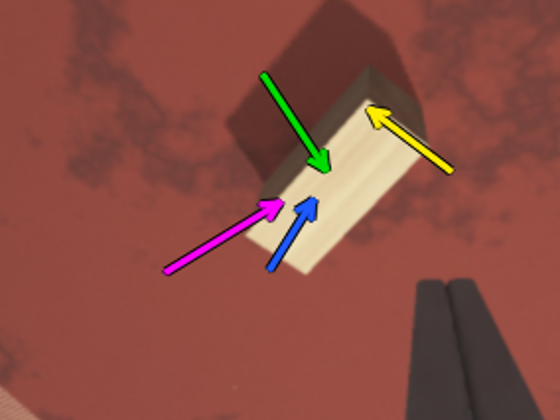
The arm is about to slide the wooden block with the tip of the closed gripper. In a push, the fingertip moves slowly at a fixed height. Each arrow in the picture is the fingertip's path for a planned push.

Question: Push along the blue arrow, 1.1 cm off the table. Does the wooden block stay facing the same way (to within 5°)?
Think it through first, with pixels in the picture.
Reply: The push goes from [270, 268] to [312, 200].
In the picture, it goes mostly up.
The center of mass is at [337, 167]. Projected to the push's height, it's at [338, 160].
The push's line passes through the center of mass.
Pushing up, through the center of mass, slides it with almost no turn.
Answer: Yes
